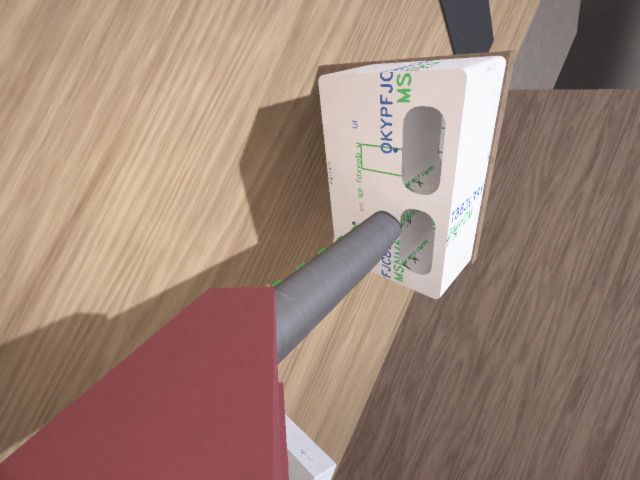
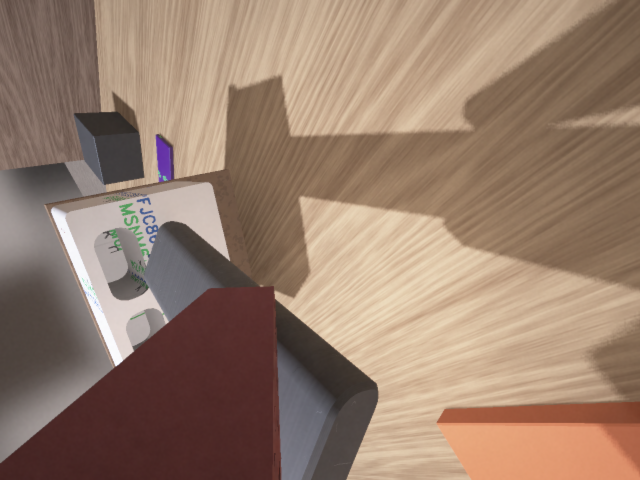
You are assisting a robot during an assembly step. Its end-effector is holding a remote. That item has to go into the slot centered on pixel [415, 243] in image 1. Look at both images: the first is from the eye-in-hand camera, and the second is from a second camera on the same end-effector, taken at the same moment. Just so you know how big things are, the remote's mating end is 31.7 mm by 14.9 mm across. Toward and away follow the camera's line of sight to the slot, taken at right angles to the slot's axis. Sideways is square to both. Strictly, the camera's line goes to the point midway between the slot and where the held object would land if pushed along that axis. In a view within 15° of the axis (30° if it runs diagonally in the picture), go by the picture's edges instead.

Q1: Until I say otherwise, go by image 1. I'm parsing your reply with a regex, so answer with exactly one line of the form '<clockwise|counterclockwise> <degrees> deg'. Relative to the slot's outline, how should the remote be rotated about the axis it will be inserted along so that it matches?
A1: counterclockwise 29 deg
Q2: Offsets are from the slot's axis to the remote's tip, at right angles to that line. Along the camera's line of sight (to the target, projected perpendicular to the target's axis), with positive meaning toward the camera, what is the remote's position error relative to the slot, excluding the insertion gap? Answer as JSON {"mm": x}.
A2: {"mm": -10}
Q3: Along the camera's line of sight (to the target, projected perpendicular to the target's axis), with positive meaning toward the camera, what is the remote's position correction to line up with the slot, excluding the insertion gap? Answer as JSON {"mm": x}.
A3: {"mm": 10}
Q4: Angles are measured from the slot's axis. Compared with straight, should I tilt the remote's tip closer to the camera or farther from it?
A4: Closer to the camera.
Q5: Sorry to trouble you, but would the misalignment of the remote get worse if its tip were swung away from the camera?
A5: Yes
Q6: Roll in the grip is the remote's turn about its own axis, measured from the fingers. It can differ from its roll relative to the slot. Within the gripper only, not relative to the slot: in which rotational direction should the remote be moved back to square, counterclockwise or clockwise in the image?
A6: Counterclockwise
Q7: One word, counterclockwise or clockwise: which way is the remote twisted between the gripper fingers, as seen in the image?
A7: clockwise
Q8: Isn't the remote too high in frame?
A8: Yes
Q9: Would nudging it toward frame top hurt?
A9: Yes
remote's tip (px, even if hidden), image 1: (376, 239)
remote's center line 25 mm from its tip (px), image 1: (349, 263)
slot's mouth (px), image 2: (124, 264)
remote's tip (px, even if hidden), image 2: (167, 253)
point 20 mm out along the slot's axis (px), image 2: (139, 274)
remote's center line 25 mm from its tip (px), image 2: (184, 274)
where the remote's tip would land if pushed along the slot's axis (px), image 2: (162, 251)
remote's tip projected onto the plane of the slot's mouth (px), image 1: (383, 233)
